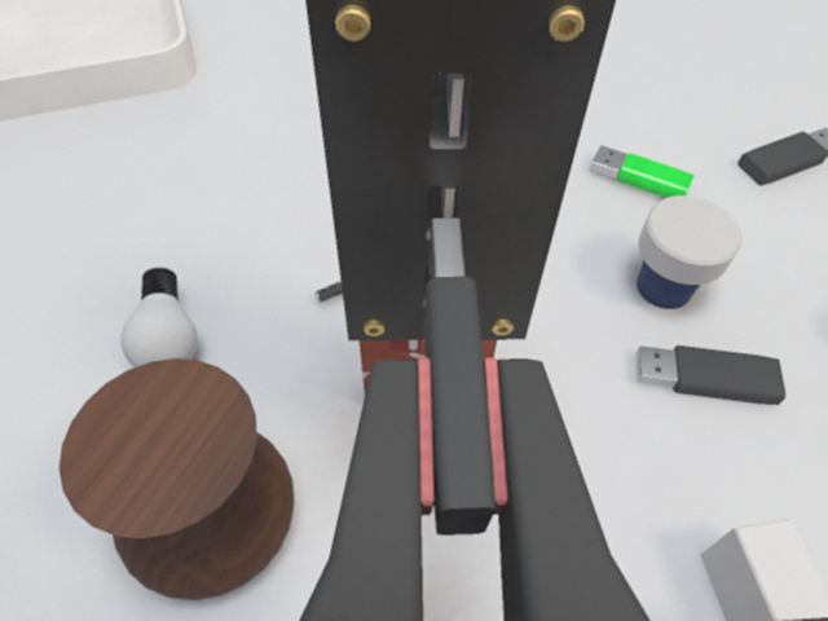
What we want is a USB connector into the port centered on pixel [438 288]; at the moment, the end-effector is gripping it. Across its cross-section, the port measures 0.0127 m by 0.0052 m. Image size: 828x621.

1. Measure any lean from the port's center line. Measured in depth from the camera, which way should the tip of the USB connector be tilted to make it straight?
Away from the camera
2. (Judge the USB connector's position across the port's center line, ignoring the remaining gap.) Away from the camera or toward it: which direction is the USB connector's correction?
Away from the camera.
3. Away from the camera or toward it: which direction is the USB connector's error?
Toward the camera.
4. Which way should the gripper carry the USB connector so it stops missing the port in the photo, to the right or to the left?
It should carry it to the left.
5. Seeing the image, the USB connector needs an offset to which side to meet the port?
The left
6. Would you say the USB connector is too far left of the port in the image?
No
